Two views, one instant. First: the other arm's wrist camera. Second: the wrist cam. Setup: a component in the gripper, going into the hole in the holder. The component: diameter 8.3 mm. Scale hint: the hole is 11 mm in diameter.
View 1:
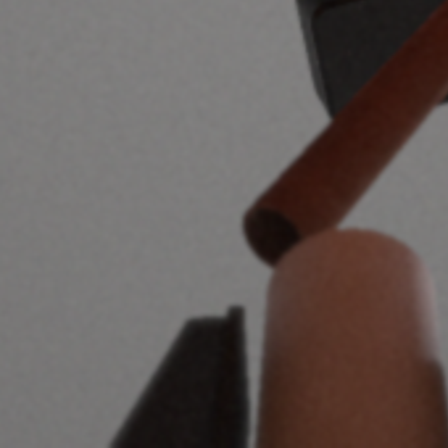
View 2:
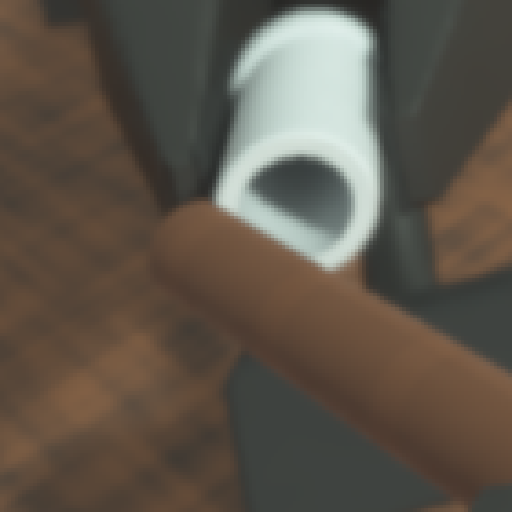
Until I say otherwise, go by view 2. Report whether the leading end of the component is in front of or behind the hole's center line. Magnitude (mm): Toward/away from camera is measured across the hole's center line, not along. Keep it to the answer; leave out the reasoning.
In front, 1 mm

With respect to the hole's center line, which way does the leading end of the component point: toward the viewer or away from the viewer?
Away

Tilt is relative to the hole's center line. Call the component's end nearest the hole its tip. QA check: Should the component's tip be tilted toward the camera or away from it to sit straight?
The tip should be tilted 10° toward the camera.

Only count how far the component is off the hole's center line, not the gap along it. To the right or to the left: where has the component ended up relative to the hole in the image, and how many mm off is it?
To the left, 8 mm

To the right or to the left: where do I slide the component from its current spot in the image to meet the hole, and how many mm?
To the right, 8 mm
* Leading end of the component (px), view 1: (274, 239)
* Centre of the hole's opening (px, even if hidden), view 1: (350, 295)
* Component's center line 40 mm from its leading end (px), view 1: (440, 51)
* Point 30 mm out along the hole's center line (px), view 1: (346, 109)
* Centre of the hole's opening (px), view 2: (297, 207)
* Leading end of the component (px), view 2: (193, 248)
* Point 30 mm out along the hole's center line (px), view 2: (276, 364)
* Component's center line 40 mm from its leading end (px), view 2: (441, 409)
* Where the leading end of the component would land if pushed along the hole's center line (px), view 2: (208, 193)
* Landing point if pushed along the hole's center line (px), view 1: (268, 329)

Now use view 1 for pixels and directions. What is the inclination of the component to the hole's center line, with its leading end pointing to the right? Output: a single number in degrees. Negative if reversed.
-30
